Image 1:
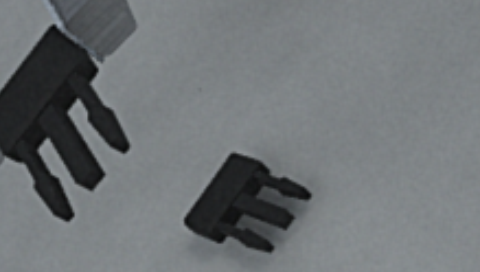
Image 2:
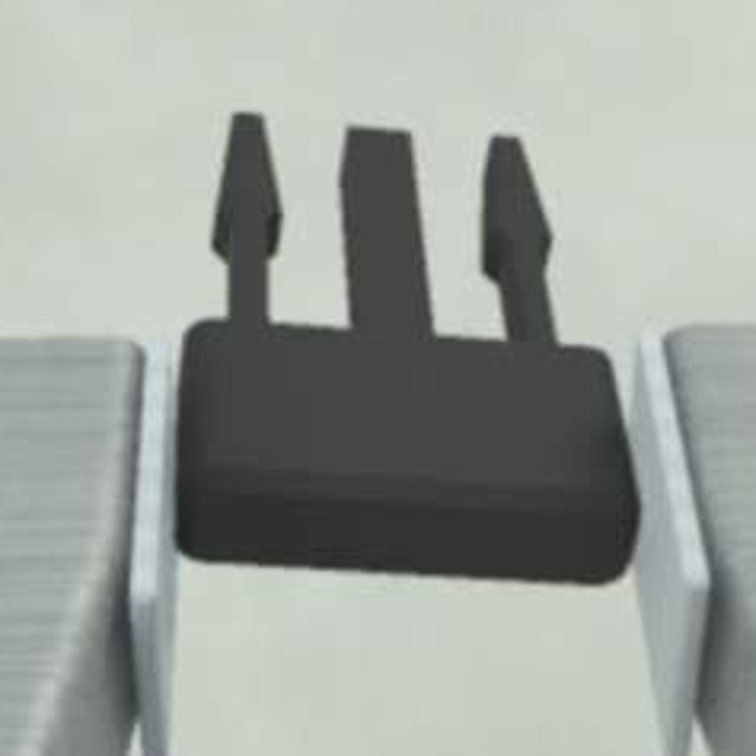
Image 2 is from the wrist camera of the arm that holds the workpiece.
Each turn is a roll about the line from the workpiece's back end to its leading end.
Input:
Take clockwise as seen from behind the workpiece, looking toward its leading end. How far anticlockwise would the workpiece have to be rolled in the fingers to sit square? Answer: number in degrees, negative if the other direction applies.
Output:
7.9
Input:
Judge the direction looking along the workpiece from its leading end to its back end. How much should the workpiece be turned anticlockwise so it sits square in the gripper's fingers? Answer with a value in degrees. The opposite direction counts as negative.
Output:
-7.9
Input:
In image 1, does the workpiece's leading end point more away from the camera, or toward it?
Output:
toward
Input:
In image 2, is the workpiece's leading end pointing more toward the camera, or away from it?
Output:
away
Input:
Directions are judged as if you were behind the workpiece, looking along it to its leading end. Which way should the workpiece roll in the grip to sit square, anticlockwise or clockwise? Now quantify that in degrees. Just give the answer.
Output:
7.9 deg anticlockwise
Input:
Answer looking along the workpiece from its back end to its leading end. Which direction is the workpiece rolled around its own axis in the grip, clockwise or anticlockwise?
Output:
clockwise
